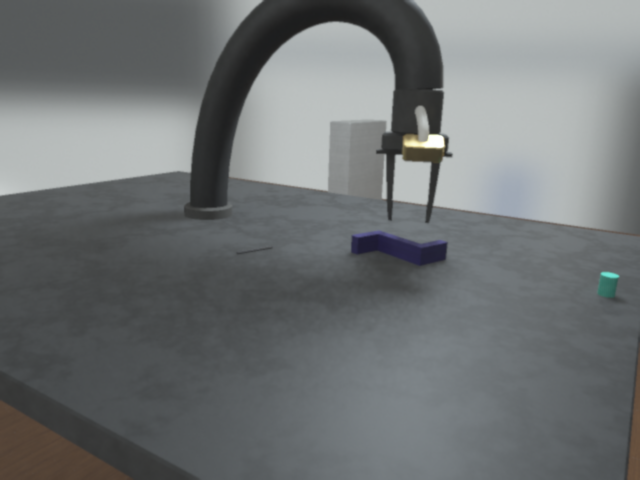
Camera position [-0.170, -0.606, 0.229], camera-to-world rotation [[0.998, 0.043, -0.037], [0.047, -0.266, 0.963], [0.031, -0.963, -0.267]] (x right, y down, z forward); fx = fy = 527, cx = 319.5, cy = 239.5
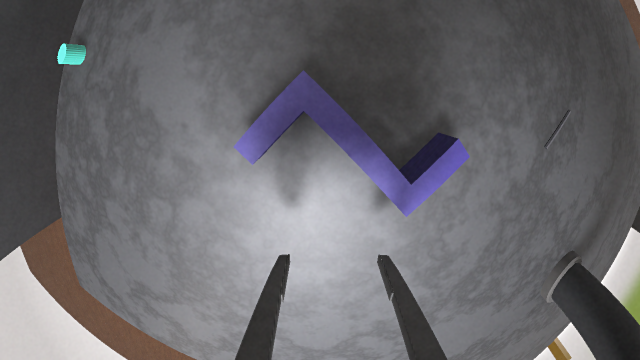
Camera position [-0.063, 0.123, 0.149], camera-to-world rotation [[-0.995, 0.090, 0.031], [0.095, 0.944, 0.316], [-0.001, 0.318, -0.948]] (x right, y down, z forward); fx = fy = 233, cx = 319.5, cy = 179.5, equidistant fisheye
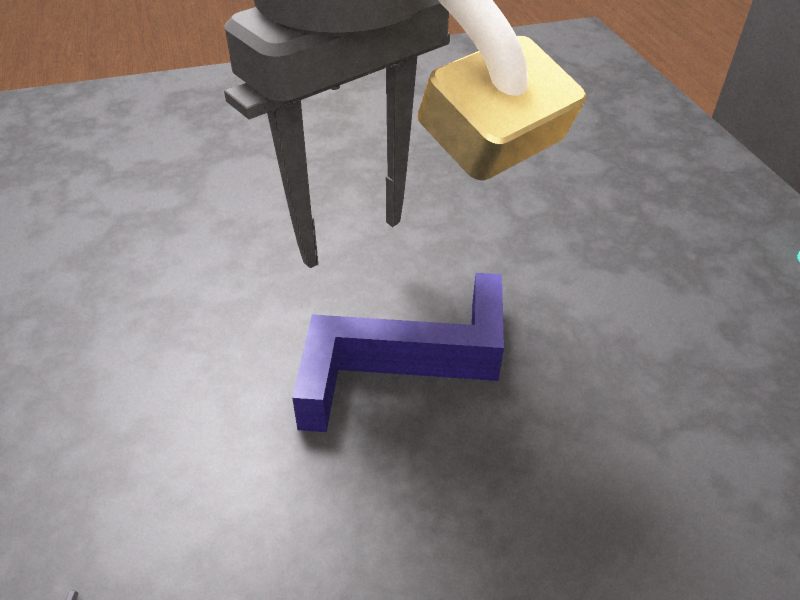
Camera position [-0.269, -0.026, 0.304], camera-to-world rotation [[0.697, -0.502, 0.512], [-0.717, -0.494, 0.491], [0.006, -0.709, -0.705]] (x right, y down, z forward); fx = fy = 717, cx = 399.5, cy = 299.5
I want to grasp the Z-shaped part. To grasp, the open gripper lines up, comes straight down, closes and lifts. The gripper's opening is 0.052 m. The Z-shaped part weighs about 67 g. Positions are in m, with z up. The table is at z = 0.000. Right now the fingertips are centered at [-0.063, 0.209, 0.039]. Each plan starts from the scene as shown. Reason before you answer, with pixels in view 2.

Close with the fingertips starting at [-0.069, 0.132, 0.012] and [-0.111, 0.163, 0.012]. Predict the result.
Open fingertips: [332, 119] and [402, 163]
Their height above the table: 0.012 m
Way in: a finger hits the Z-shaped part at [336, 116].
Answer: A finger hits the Z-shaped part on the way in.

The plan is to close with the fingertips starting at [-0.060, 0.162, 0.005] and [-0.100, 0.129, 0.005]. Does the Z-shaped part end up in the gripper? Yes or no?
Open fingertips: [322, 167] and [381, 109]
Their height above the table: 0.005 m
Way in: clear.
The fingers overlap it by 0.022 m from their tips.
Width at the pads: 0.014 m
Once gripped, the pads press on it head-on.
Weight: about 67 g
Center of mass: [357, 145], 0.004 m horizontally from the middle of where it's gripped
The pads can hold that.
Answer: Yes

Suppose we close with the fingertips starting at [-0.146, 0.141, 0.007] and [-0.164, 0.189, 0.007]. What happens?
Open fingertips: [446, 126] and [463, 190]
Their height above the table: 0.007 m
Way in: clear.
The fingers overlap it by 0.020 m from their tips.
They only catch its edge, so the first finger pushes it aside.
Answer: A finger catches its edge, and pushes it aside.

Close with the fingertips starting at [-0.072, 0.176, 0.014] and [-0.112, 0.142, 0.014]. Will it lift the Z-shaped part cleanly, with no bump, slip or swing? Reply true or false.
Open fingertips: [343, 189] and [404, 131]
Their height above the table: 0.014 m
Way in: clear.
The fingers overlap it by 0.013 m from their tips.
Width at the pads: 0.014 m
Once gripped, the pads press on it head-on.
Weight: about 67 g
Center of mass: [357, 145], 0.014 m horizontally from the middle of where it's gripped
The pads can hold that.
Answer: true

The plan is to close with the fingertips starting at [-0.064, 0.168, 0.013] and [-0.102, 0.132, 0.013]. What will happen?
Open fingertips: [329, 179] and [387, 116]
Their height above the table: 0.013 m
Way in: clear.
The fingers overlap it by 0.014 m from their tips.
Width at the pads: 0.014 m
Once gripped, the pads press on it head-on.
Weight: about 67 g
Center of mass: [357, 145], 0.001 m horizontally from the middle of where it's gripped
The pads can hold that.
Answer: It's held firmly, and lifts cleanly.

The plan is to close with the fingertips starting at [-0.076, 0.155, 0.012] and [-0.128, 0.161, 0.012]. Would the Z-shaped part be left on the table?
Open fingertips: [347, 156] and [426, 159]
Their height above the table: 0.012 m
Way in: a finger hits the Z-shaped part at [436, 170].
Answer: Yes
